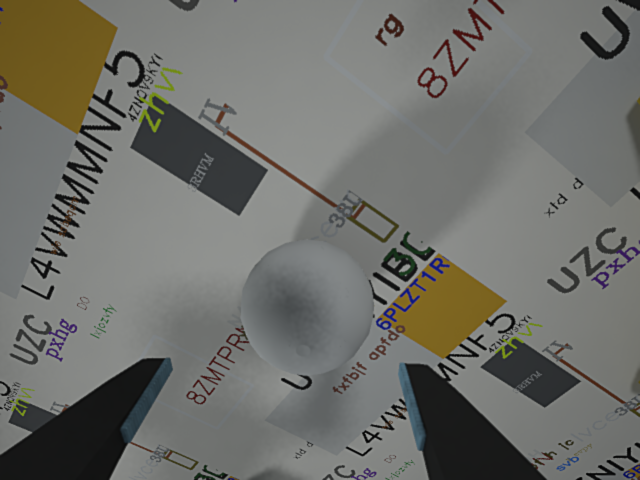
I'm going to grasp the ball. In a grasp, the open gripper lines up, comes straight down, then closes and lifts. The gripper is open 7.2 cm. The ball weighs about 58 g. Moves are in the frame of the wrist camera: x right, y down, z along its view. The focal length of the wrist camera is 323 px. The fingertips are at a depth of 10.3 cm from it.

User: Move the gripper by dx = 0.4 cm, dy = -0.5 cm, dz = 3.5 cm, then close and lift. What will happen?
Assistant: It's held firmly, and lifts cleanly.

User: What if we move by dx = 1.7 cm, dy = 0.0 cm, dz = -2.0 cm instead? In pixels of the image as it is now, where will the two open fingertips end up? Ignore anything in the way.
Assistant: [203, 392] and [485, 399]

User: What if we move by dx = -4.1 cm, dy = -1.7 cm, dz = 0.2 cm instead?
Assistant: [51, 308] and [270, 313]
